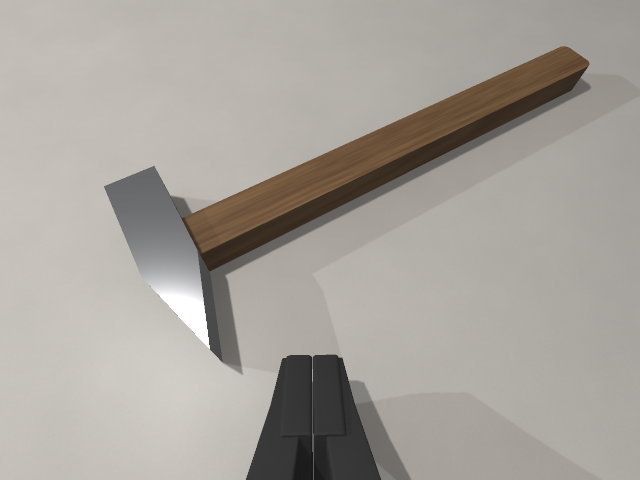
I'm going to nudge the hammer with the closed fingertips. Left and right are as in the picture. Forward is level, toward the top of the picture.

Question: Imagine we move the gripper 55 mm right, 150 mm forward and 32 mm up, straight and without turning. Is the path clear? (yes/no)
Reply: yes
